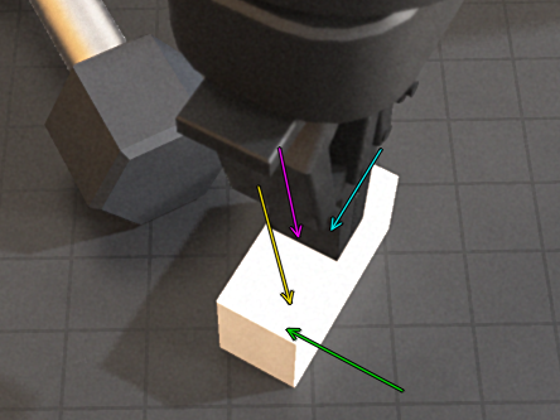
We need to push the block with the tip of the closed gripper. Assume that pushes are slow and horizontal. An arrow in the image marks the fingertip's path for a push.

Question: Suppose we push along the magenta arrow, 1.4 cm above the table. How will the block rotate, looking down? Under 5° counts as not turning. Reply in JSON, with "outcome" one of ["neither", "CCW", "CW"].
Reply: {"outcome": "CW"}
